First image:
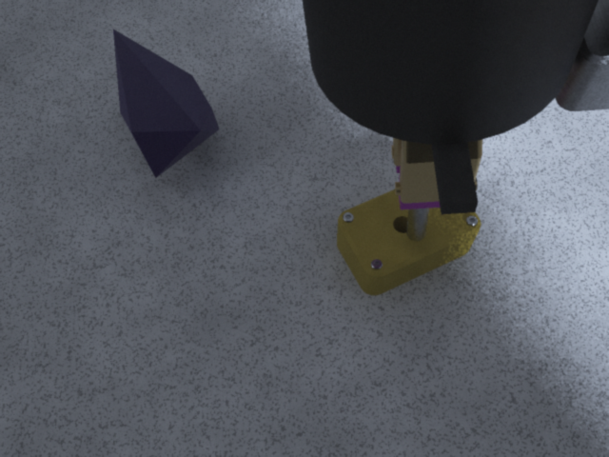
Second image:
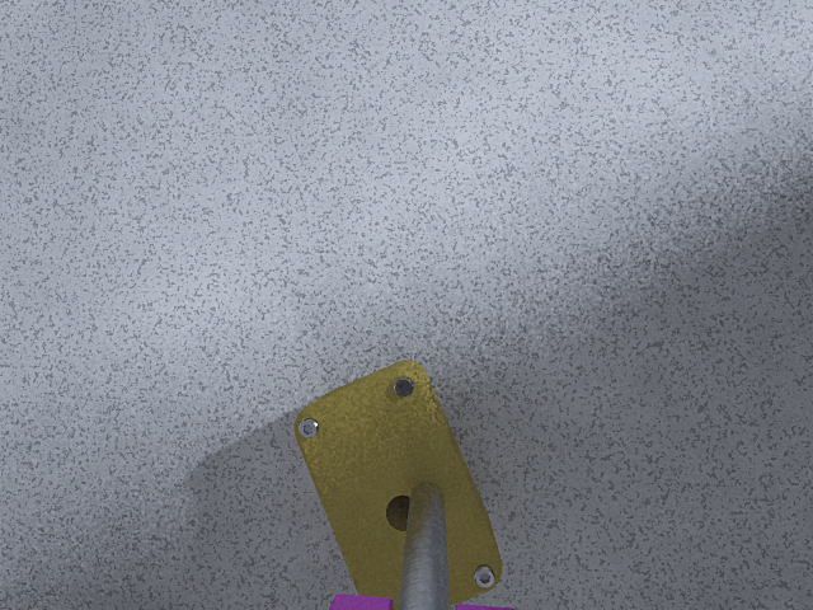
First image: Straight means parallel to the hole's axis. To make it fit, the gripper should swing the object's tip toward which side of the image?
Left
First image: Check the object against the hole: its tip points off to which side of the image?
Right
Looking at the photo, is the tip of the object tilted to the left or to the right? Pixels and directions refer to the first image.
To the right.
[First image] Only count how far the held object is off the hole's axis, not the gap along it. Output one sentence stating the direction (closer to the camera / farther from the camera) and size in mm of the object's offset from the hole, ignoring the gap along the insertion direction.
The object is 4.0 mm closer to the camera.
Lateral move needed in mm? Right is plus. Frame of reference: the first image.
-6.9 mm
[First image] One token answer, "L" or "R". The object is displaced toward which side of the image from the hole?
R
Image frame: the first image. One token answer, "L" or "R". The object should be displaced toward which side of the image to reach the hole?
L
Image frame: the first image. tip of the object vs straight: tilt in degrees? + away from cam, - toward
+2°
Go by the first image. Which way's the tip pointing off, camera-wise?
Away from the camera.
